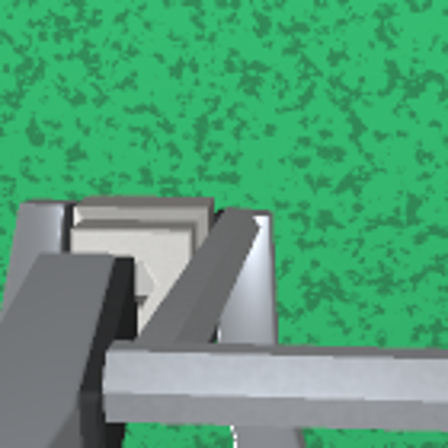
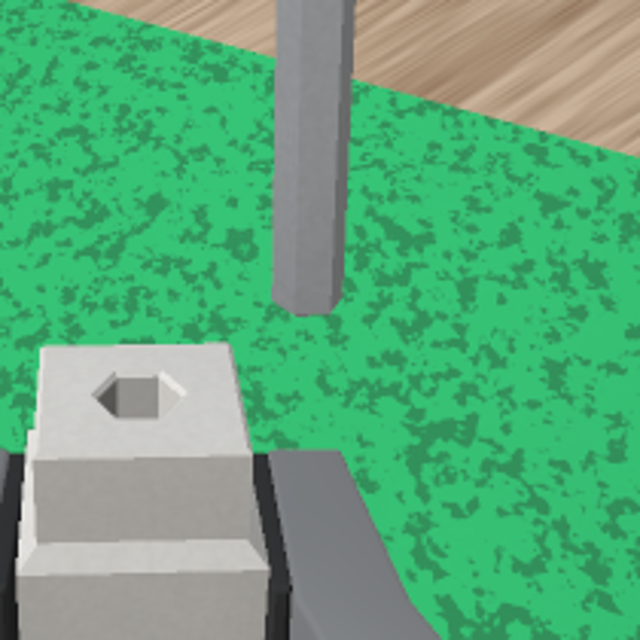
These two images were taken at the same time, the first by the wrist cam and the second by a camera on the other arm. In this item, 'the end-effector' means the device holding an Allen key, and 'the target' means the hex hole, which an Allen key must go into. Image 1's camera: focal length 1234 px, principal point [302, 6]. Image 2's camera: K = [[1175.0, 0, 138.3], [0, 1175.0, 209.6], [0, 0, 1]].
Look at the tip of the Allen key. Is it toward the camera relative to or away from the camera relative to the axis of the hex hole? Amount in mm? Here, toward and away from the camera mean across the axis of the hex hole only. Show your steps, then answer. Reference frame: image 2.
Image 2: tip at [307, 302], hex hole at [139, 393]
Image 1: tip at [238, 226], hex hole at [130, 285]
Let g be the gap along the axis, d the offset away from image 2's camera, and s the offset to the right in image 2
s ≈ 13.3 mm
In image 2 it looks 7.7 mm out along the axis: 0.82 g + 0.57 d - 0.05 s = 7.7
In image 1 it looks -14.0 mm out along the axis: 0.24 g - 0.87 d - 0.42 s = -14.0
Solving: g = 2.9 mm, d = 10.5 mm
So: 10.5 mm away

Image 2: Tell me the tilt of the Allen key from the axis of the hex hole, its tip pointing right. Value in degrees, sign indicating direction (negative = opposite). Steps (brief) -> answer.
Tip at [307, 302]
20 mm back along its center line: [313, 78]
If it were straight, that would be at [323, 78]
The difference has a component of 10.3 px left
At about 13.04 px/mm, that's 10.3 / 13.04 = 0.8 mm
Its rear end leans asin(0.8 / 20) = 2° that way, so its tip points right
So: 2

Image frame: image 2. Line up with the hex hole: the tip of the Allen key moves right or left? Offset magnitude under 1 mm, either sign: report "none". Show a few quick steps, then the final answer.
Tip at [307, 302], hex hole at [139, 393]
Gap along the axis ≈ 3.0 mm
Pushed straight in, it lands at [304, 332]
Its miss has a component of 162.5 px right
Scale that way ≈ 12.18 px/mm
Offset = 162.5 / 12.18 = 13.3 mm
So: Left

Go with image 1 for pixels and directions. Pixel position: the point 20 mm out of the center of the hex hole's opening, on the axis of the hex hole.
[106, 320]

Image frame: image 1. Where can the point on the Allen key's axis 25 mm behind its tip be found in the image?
[217, 262]

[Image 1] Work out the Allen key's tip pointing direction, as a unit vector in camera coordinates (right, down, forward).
[0.04, 0.02, 1.00]

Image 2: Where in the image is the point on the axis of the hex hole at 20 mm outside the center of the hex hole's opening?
[140, 160]

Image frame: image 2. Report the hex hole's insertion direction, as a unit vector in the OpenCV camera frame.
[0.00, 0.90, 0.43]

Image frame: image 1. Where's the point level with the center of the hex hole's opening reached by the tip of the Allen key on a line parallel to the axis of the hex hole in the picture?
[239, 223]
